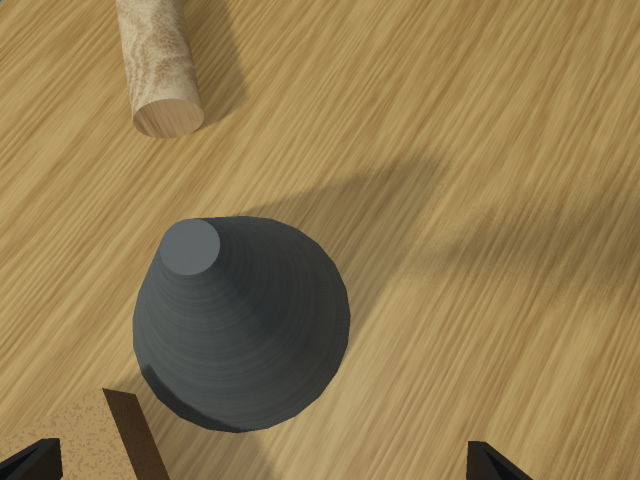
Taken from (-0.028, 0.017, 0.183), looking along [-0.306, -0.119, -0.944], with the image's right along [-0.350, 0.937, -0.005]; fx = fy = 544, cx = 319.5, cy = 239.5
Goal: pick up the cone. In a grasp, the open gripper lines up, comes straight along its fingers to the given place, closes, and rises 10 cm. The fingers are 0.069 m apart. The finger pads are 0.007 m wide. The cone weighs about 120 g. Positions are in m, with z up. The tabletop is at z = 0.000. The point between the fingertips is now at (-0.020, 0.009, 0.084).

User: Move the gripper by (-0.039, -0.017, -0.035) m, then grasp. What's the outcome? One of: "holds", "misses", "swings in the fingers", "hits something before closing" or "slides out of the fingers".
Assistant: holds
